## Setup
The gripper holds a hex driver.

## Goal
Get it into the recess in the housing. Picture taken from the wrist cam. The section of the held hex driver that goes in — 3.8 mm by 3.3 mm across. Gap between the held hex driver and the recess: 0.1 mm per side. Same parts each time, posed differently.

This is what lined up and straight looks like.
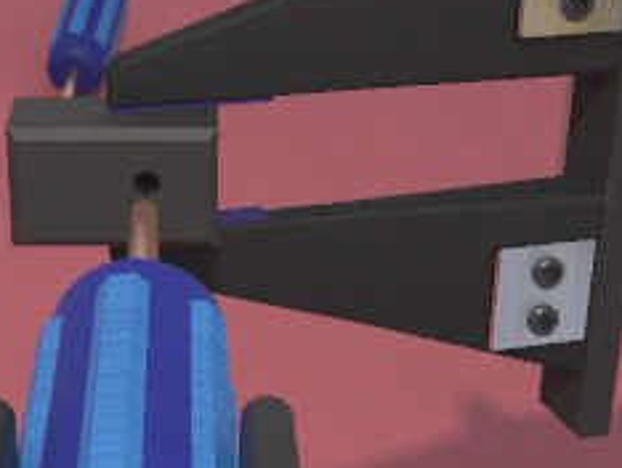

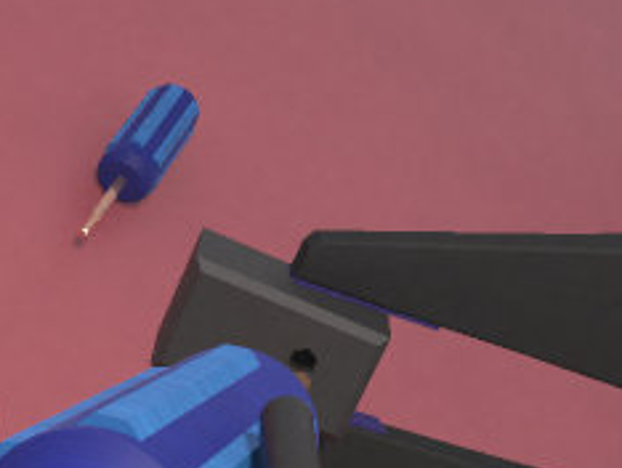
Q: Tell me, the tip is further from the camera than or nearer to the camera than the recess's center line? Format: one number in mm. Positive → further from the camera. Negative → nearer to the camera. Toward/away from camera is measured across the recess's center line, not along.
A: +1.2

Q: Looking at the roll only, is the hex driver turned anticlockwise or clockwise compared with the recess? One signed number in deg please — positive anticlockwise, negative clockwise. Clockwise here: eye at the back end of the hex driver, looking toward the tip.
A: +6

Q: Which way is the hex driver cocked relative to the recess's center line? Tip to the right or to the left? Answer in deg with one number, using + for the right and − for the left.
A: +10

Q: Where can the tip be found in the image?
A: (298, 383)
